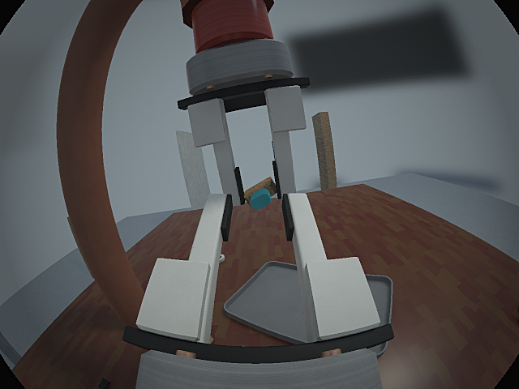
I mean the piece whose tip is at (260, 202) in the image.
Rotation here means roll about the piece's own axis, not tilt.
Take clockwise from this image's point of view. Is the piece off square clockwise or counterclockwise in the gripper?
Counterclockwise

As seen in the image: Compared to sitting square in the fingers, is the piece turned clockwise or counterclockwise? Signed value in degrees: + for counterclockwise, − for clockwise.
+22

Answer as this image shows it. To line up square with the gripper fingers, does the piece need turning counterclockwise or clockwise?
Clockwise

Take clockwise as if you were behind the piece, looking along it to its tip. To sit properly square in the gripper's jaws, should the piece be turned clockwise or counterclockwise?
Counterclockwise
